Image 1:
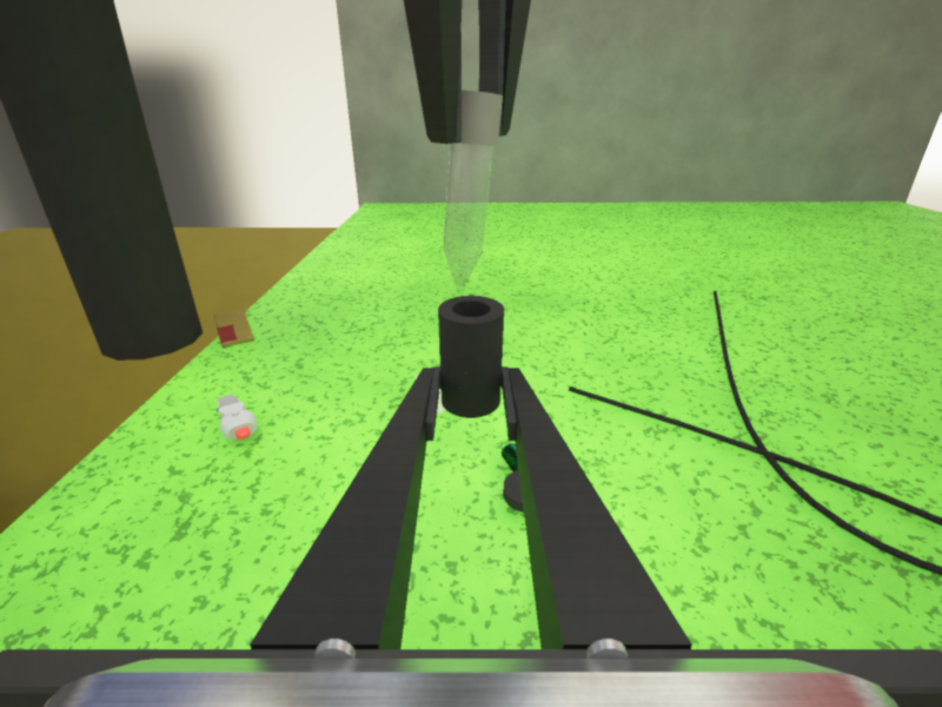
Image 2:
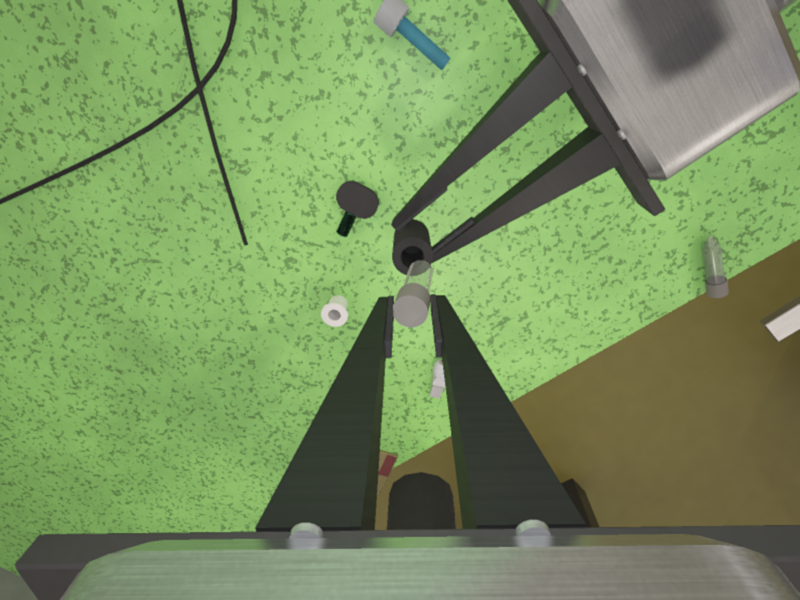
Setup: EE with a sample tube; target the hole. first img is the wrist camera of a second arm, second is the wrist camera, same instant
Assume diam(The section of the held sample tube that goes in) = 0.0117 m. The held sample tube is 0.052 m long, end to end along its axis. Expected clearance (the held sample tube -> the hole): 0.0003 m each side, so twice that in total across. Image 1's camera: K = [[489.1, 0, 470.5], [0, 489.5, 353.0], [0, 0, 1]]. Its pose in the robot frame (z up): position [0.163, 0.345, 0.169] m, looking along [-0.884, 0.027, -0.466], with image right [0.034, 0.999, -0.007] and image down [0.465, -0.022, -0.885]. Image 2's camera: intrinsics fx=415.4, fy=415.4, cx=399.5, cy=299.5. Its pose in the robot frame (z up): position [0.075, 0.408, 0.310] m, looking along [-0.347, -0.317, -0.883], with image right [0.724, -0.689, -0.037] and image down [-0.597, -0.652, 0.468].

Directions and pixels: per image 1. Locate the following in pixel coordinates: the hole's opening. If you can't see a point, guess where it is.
(471, 308)
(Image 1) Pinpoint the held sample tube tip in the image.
(460, 284)
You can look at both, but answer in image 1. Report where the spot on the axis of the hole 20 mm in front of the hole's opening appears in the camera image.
(471, 247)
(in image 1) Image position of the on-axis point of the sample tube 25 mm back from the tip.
(467, 199)
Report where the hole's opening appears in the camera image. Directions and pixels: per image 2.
(412, 257)
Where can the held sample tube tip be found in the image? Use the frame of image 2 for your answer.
(423, 263)
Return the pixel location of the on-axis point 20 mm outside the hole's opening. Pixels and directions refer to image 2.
(412, 271)
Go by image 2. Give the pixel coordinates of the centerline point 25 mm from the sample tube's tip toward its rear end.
(417, 284)
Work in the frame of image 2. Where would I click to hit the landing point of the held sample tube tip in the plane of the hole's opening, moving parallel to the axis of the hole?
(422, 257)
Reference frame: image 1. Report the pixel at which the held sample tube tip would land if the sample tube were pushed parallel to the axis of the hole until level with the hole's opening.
(460, 313)
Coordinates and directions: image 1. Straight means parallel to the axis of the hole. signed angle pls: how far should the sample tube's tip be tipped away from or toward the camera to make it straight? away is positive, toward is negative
+6°
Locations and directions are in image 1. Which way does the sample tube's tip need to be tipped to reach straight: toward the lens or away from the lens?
Away from the lens, by 6°.
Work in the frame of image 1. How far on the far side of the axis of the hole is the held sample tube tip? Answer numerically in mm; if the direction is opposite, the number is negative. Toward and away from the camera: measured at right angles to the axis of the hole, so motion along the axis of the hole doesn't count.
-4.0
